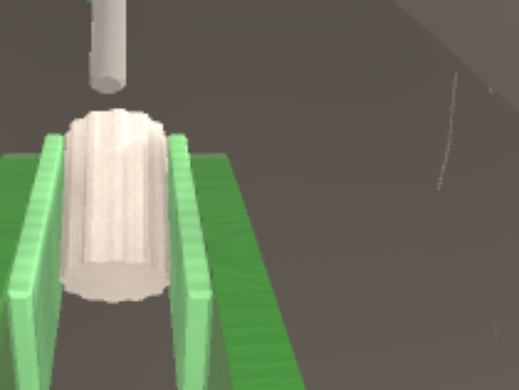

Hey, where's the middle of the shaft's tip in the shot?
(107, 85)
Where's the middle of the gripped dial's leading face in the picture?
(116, 137)
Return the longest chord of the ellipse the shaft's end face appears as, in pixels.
28
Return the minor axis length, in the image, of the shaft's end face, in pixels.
17
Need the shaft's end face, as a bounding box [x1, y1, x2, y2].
[93, 77, 121, 93]
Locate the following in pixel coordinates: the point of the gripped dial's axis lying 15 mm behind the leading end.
(115, 230)
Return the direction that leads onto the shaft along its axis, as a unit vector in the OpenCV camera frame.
[-0.01, -0.77, 0.63]
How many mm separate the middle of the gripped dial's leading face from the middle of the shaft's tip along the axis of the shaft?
7 mm
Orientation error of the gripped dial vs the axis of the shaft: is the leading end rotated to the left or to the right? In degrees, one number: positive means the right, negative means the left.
0
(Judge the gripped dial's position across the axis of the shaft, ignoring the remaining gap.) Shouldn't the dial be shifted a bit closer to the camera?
Yes
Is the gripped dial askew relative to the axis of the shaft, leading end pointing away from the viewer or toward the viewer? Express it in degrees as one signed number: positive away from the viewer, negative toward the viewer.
0
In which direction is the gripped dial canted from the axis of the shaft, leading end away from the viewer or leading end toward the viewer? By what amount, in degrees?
0°
